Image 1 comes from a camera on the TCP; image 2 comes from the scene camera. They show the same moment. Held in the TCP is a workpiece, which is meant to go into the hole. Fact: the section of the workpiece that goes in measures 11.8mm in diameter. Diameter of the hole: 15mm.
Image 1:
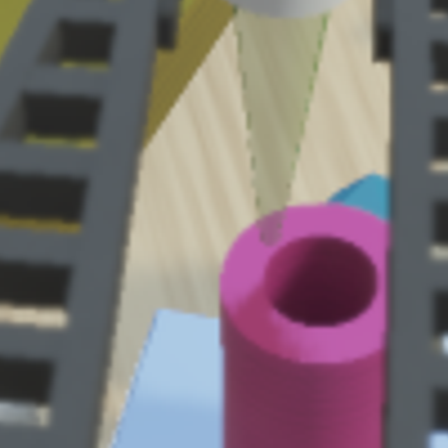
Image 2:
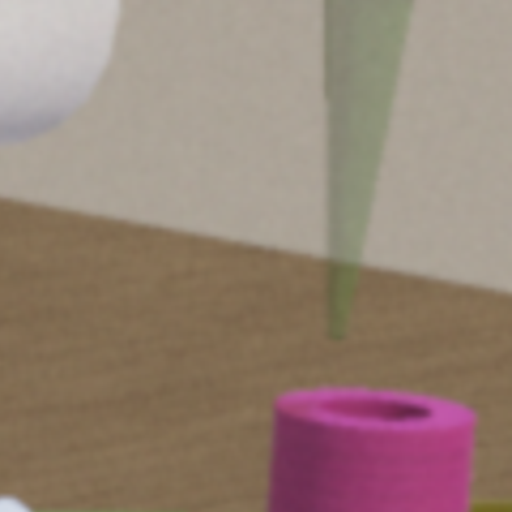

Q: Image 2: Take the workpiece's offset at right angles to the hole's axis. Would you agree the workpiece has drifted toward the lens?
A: No
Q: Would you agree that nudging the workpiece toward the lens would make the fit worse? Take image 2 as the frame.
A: No
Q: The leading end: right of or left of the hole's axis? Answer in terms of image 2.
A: left
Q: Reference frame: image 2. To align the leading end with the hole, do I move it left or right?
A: right
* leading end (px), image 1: [269, 239]
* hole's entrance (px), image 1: [320, 280]
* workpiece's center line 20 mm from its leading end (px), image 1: [275, 133]
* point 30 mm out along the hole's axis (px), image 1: [329, 126]
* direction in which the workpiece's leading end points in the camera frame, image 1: [0.03, 0.79, 0.62]
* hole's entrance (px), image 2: [375, 409]
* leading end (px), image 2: [335, 337]
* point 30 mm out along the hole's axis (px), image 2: [391, 179]
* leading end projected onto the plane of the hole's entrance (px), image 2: [331, 401]
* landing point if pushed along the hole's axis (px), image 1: [268, 278]
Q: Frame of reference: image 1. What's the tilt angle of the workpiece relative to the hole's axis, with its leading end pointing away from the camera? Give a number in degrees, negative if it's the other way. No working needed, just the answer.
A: 0
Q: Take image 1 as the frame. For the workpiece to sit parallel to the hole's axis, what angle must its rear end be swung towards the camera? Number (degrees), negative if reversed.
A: 0
